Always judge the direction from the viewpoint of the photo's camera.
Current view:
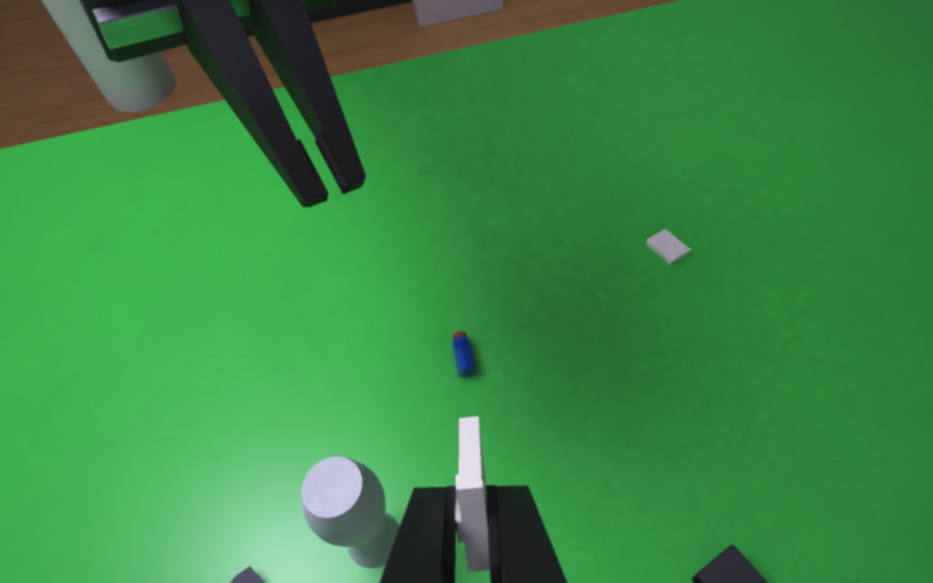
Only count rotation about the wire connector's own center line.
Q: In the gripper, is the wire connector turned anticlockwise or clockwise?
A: anticlockwise
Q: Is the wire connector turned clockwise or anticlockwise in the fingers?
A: anticlockwise
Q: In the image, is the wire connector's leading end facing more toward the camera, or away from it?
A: away
